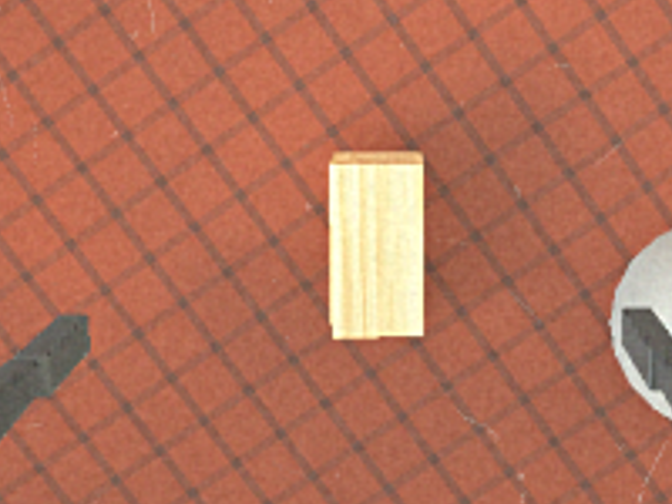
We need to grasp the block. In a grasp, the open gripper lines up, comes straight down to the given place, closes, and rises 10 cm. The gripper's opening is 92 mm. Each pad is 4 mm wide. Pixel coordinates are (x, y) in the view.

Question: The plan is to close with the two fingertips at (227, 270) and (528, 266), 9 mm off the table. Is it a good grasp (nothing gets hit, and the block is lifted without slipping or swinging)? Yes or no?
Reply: Yes
